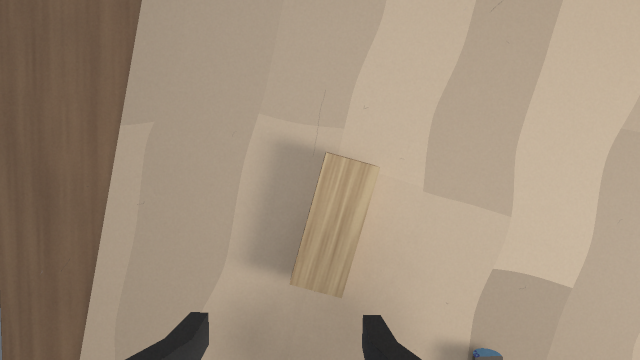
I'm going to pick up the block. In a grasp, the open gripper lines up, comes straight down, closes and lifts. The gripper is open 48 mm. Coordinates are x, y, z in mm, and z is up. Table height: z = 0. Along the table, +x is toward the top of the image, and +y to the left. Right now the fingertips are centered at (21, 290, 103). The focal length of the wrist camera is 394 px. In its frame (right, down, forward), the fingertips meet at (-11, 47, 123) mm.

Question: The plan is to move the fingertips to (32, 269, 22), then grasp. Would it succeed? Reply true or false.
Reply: false

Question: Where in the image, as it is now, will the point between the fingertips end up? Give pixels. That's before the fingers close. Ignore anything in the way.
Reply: (338, 233)

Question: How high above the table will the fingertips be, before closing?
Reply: 22 mm

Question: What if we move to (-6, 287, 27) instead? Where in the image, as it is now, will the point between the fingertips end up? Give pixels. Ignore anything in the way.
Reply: (304, 308)

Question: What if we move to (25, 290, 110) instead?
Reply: (283, 328)

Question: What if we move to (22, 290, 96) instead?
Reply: (287, 317)
